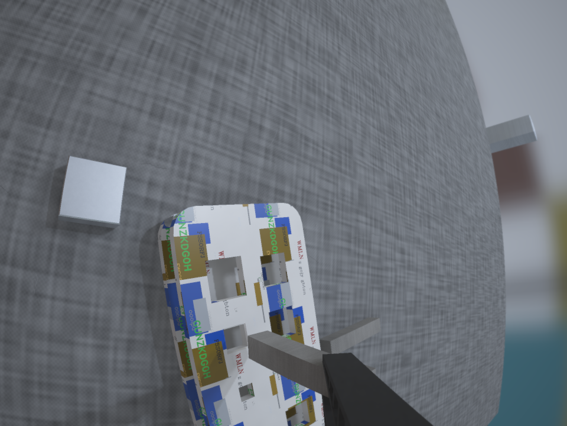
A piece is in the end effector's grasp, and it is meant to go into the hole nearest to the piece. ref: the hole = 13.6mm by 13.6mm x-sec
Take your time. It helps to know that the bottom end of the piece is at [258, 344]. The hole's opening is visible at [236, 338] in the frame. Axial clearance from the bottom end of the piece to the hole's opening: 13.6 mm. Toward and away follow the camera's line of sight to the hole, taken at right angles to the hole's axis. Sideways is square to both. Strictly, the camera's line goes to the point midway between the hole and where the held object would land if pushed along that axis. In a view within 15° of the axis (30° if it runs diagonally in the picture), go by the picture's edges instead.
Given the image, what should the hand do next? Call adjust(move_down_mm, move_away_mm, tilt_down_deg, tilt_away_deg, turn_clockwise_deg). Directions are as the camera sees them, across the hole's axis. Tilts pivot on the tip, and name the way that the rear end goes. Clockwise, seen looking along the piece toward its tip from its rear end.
adjust(0.0, -5.7, -7, -4, -3)

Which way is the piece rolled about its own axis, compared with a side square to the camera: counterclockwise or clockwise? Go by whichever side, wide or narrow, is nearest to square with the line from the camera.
Counterclockwise
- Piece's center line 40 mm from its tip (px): [311, 367]
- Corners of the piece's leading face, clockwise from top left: [247, 335], [267, 330], [268, 352], [248, 358]
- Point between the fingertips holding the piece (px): [336, 374]
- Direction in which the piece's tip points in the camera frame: [-0.65, 0.03, 0.76]
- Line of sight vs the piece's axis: 41°
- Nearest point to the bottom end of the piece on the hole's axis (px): [249, 342]
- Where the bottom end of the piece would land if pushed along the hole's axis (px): [244, 340]
